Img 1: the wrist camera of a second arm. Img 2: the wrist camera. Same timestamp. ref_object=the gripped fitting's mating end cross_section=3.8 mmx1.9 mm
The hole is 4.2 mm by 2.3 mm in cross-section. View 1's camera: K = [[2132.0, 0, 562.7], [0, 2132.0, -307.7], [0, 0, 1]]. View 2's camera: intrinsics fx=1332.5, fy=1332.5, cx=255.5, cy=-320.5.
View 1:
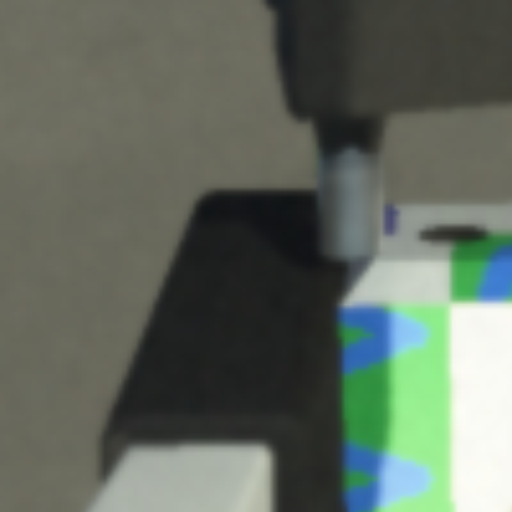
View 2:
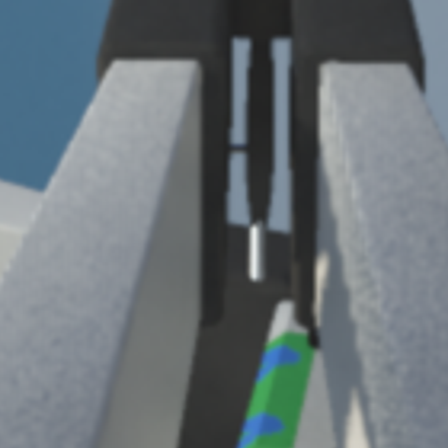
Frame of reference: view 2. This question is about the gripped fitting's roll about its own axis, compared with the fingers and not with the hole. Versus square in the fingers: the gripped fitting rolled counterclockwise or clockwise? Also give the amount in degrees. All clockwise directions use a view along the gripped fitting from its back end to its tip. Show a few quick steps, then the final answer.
Across its tip, its midline runs from (249,269) to (267,269)
Square in the fingers, that would run from (249,269) to (267,269)
So it's rolled about 0°
Answer: 0 deg
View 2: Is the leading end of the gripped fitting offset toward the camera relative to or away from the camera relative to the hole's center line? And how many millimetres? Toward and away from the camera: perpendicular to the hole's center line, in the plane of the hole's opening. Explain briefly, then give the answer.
View 2: tip at (258,269), hole at (319,335)
View 1: tip at (351,250), hole at (453,234)
Let g be the gap along the axis, d the offset away from view 2's camera, and s the offset to the right in view 2
s ≈ -6.5 mm
In view 2 it looks 6.1 mm out along the axis: 0.79 g + 0.62 d + 0.02 s = 6.1
In view 1 it looks -5.8 mm across the axis (right is positive): -0.99 d - 0.12 s = -5.8
Solving: g = 2.7 mm, d = 6.6 mm
Answer: away, 6.6 mm
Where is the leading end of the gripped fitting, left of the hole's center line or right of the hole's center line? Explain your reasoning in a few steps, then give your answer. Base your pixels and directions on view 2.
Tip at (258,269), hole at (319,335)
Gap along the axis ≈ 2.6 mm
Pushed straight in, it lands at (258,291)
Its miss has a component of 61.6 px left
Scale that way ≈ 9.45 px/mm
Offset = 61.6 / 9.45 = 6.5 mm
Answer: left
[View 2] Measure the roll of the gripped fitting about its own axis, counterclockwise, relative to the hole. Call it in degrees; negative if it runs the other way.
11
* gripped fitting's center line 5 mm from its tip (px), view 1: (349,168)
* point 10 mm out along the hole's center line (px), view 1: (450,79)
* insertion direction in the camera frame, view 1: [0.01, 0.98, 0.19]
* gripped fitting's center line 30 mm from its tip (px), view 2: (261,12)
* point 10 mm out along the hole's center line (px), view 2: (321,249)
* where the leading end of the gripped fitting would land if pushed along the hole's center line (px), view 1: (353,293)
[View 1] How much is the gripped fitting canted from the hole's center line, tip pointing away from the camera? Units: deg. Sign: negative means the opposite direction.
0
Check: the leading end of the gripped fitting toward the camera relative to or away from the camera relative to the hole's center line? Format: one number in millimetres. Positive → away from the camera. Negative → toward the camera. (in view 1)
-7.1
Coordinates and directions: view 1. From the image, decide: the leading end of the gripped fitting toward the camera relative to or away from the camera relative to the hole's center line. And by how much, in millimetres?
toward, 7.1 mm
